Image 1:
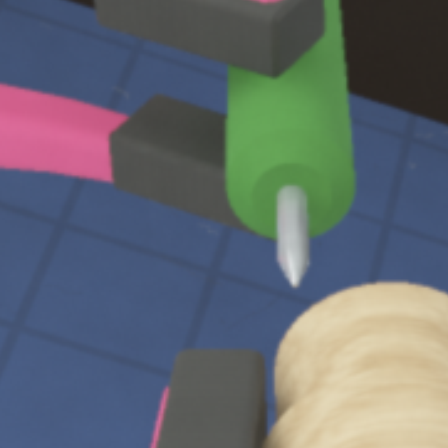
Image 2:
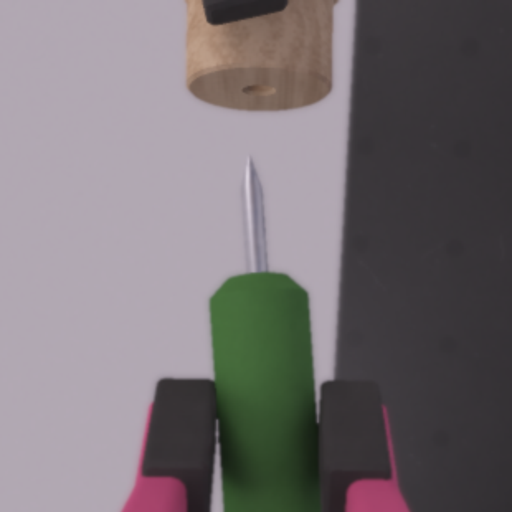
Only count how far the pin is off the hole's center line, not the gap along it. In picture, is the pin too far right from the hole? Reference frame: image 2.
No
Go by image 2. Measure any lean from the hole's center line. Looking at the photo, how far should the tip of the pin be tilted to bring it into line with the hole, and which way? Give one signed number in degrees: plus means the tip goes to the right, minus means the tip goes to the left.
4.8°
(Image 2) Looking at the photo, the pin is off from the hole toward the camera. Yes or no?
Yes
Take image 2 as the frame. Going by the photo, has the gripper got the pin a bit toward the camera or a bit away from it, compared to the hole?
A bit toward the camera, 6.2 mm.
